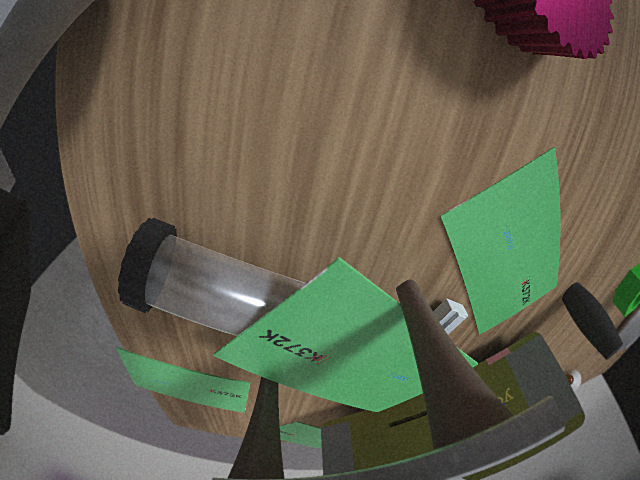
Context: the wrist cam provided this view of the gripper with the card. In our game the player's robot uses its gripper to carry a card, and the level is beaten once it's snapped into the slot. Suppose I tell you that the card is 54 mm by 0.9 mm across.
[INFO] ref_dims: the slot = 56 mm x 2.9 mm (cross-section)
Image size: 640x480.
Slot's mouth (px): (435, 409)
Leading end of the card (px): (424, 391)
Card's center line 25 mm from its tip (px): (395, 380)
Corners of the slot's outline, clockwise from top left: (388, 423), (481, 385), (483, 390), (389, 427)
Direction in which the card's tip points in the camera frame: [0.72, 0.55, 0.42]
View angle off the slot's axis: 19.2 deg
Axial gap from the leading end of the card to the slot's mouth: 33.4 mm
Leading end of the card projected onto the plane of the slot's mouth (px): (441, 406)

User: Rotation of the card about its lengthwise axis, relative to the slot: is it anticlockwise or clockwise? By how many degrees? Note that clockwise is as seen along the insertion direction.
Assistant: Clockwise, 1.4 deg

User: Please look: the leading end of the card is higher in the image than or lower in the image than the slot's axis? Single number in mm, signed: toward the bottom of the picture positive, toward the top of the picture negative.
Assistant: -0.4

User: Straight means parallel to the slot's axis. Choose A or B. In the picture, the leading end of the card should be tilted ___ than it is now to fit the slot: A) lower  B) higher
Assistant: A

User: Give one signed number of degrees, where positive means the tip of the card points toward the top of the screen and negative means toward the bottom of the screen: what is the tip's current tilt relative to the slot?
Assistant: 1.7

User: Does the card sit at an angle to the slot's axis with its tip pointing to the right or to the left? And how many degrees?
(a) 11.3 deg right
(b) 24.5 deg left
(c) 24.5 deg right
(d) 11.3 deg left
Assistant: a
